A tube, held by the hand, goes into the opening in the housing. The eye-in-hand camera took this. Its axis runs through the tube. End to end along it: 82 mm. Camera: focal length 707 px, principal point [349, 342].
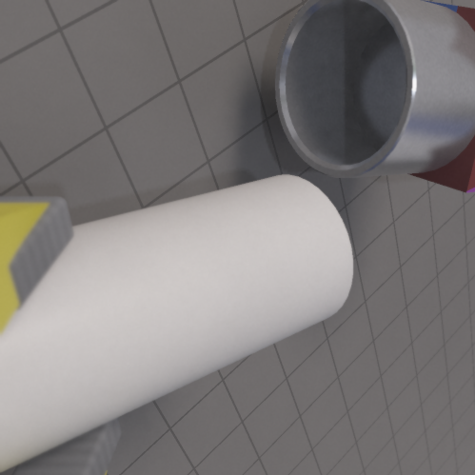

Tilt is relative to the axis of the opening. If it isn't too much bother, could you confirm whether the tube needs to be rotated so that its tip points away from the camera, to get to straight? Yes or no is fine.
Yes
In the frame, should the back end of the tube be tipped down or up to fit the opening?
up
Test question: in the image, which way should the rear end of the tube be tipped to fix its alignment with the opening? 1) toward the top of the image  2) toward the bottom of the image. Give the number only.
1
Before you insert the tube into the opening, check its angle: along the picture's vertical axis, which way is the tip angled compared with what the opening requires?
Up
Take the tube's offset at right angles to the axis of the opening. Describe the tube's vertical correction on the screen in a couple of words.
Move it up
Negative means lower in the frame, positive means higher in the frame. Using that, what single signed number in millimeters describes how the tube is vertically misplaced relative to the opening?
-34 mm
